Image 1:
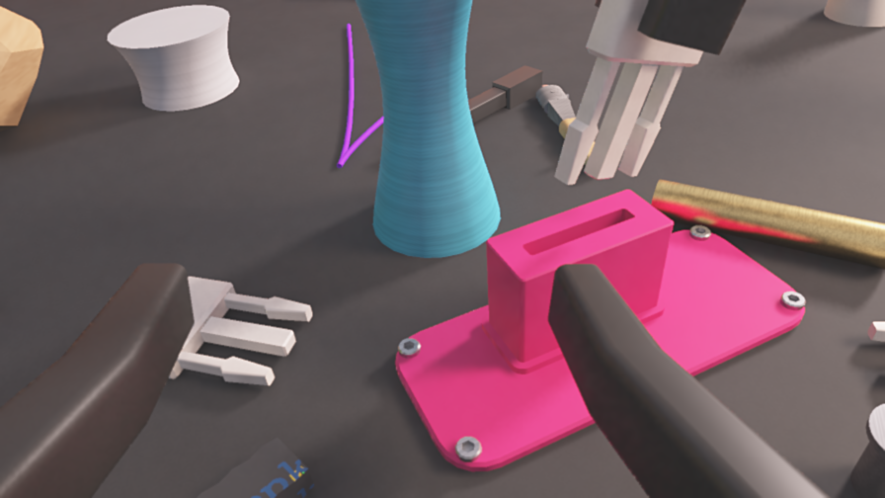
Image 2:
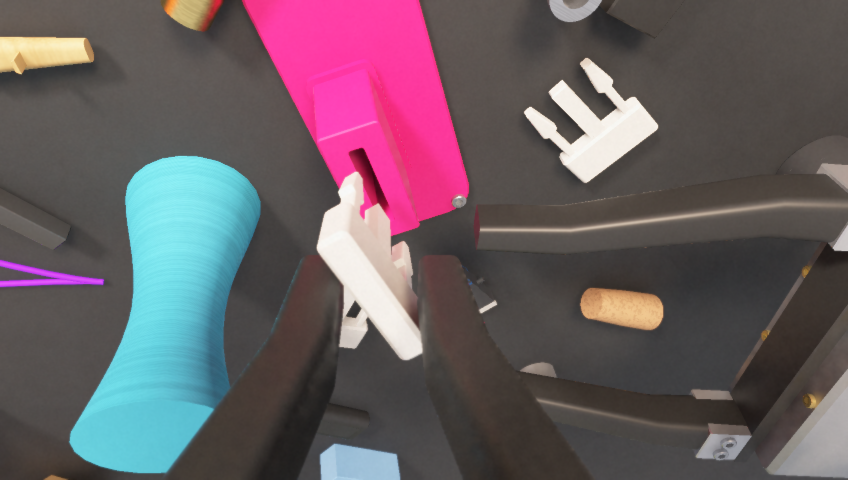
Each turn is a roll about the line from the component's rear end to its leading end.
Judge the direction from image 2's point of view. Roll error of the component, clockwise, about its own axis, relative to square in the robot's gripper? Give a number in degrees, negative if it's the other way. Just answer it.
-31.9
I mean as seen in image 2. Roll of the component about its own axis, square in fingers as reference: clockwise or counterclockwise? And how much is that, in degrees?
Counterclockwise, 31.9 degrees
